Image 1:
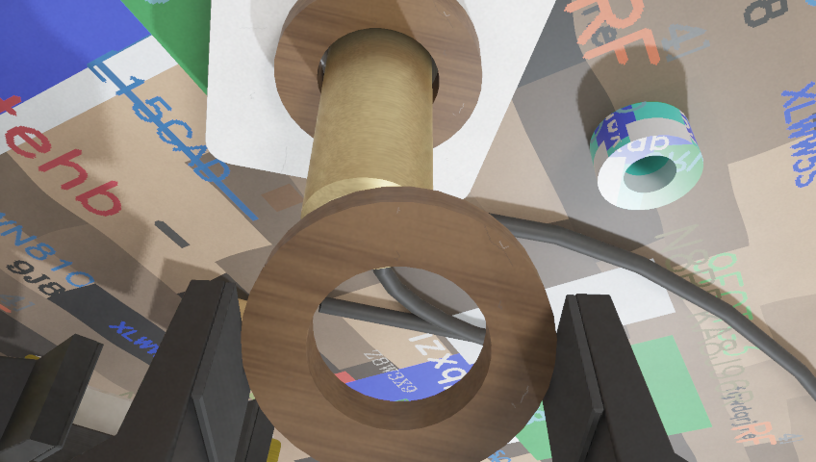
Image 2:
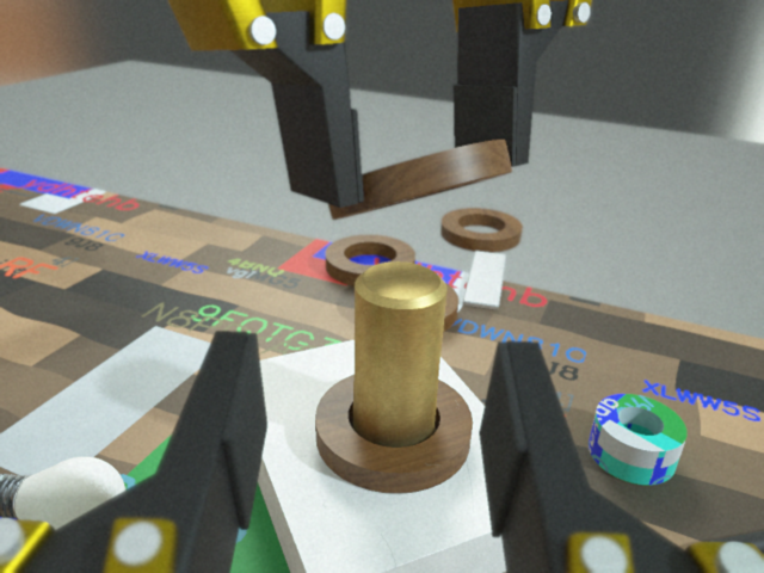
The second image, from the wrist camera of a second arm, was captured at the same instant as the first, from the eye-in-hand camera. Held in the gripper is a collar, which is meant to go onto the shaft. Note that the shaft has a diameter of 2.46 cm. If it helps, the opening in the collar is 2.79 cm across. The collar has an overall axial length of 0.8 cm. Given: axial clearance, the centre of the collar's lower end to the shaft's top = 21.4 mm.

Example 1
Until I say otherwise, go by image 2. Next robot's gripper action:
Swing the collar's rear end 17.9 degrees right and 22.0 degrees towards the camera, pivoting on its leading end. Move the collar 4 mm left and 5 mm towards the camera. Then push it straight on.
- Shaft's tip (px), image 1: x=366, y=233
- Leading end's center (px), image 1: x=399, y=327
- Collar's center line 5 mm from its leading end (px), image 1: x=398, y=342
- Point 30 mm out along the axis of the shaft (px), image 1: x=355, y=378
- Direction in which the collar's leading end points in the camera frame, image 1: [0.01, -0.34, 0.94]
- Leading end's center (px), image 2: x=421, y=196
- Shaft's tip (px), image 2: x=401, y=279
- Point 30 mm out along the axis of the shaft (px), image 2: x=406, y=170
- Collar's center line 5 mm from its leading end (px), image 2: x=416, y=177
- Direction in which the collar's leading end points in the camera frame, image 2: [0.26, 0.96, 0.10]
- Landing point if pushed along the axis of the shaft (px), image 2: x=416, y=270
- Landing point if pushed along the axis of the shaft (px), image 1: x=402, y=228
